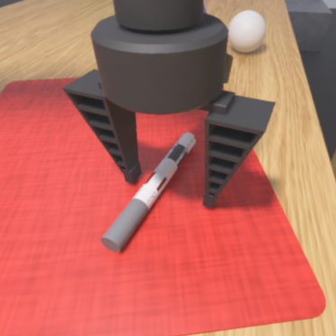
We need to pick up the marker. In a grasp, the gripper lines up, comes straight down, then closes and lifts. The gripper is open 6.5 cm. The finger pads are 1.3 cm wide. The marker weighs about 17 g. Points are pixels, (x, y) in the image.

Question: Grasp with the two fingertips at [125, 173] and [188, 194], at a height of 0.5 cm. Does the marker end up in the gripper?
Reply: Yes
